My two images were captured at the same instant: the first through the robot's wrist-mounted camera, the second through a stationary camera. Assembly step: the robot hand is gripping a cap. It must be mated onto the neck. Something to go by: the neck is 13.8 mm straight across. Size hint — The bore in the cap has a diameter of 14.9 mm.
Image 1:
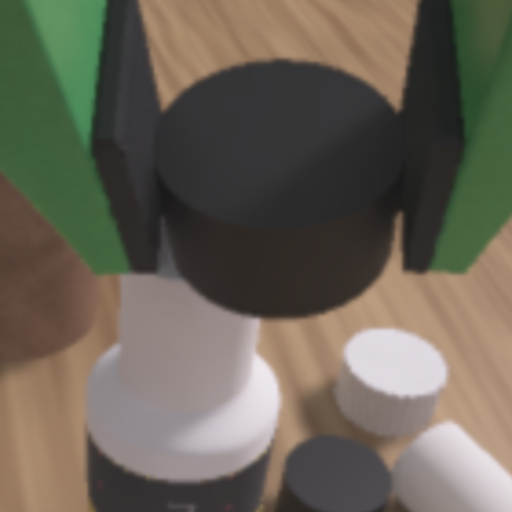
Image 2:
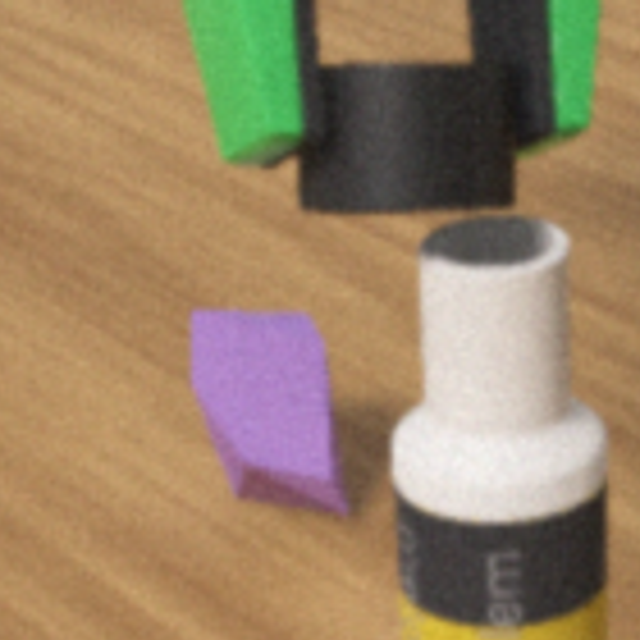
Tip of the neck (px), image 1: x=197, y=239
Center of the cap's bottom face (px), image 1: x=281, y=233
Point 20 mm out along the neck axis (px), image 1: x=219, y=43
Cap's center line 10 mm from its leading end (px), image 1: x=280, y=157
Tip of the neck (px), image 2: x=494, y=242
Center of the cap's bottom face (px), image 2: x=407, y=210
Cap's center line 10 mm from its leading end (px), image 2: x=405, y=92
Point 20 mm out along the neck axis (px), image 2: x=487, y=18
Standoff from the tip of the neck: 3.4 mm
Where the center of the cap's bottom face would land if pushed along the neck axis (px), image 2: x=409, y=246
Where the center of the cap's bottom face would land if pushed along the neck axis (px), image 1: x=276, y=263
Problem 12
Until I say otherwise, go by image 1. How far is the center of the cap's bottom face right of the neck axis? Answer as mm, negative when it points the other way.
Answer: 7.4
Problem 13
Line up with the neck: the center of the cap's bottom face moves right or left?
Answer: Left
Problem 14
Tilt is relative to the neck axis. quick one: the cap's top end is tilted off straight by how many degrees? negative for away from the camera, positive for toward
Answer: +18°
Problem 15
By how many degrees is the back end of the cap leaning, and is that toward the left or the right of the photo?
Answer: 7°, toward the left.
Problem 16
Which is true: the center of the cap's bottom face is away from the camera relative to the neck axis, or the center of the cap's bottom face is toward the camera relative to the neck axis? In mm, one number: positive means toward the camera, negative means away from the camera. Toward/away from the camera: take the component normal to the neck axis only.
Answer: 2.5
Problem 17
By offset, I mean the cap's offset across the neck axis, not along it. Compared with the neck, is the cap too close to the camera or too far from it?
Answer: Too close
